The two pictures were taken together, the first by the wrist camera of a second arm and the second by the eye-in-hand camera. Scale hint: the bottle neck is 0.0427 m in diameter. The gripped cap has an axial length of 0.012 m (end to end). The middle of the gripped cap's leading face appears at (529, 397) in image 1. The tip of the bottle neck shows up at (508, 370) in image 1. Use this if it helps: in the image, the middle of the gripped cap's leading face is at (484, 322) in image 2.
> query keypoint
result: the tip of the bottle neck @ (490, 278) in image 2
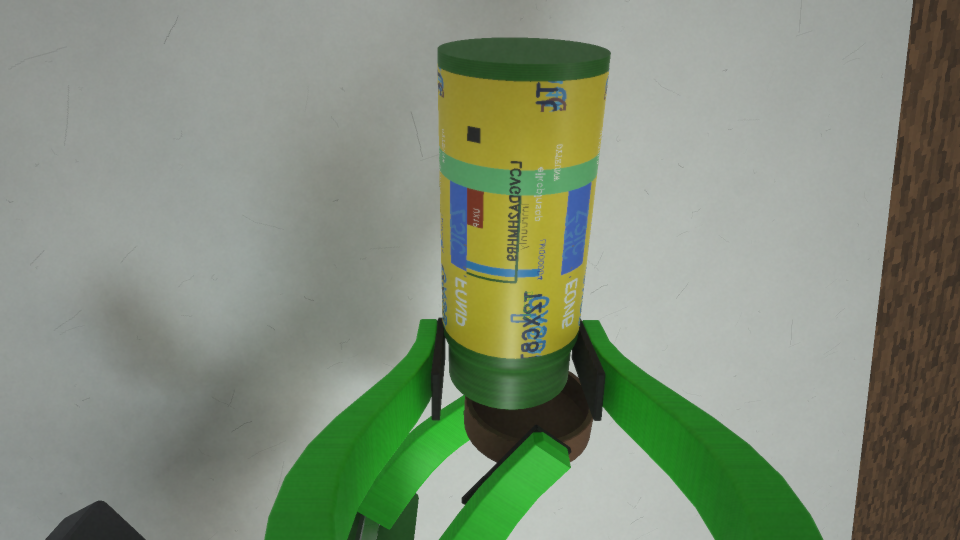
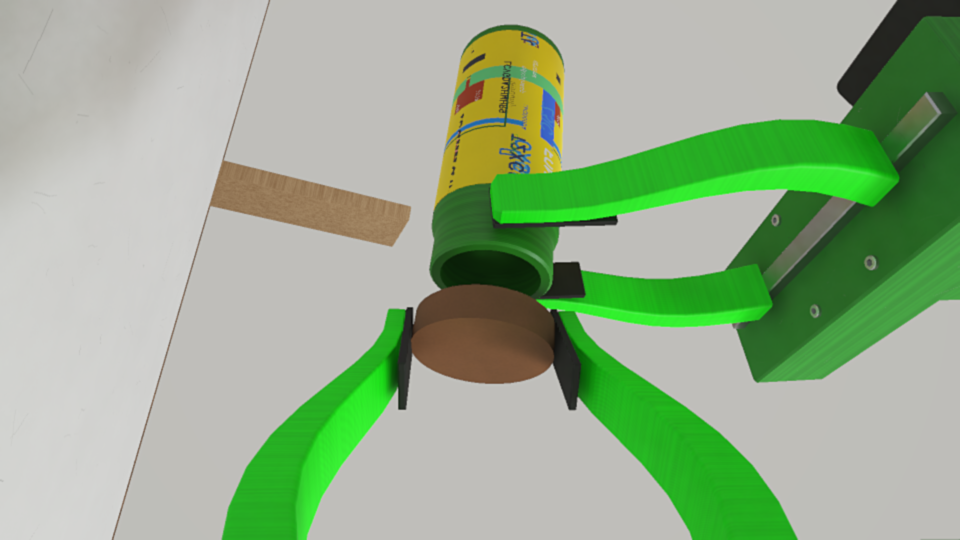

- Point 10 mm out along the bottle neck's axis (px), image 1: (507, 391)
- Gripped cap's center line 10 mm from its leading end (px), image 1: (527, 417)
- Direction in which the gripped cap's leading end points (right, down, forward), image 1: [0.05, -0.88, -0.48]
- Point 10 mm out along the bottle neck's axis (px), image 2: (487, 304)
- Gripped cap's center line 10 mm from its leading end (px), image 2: (482, 348)
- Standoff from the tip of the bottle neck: 12.6 mm
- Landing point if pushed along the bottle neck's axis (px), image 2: (488, 291)
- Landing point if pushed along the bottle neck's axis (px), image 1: (531, 370)
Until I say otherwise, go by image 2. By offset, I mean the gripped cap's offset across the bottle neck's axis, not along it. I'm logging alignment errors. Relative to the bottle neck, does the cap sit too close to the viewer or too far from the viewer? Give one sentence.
It sits too far from the viewer.
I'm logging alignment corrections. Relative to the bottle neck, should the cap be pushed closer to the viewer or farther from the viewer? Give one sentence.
It should be pushed closer to the viewer.
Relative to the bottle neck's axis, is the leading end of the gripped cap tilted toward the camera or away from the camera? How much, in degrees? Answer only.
2° away
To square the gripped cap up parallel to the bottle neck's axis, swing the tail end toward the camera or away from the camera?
Away
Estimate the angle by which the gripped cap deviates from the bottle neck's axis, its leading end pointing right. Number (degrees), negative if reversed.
0
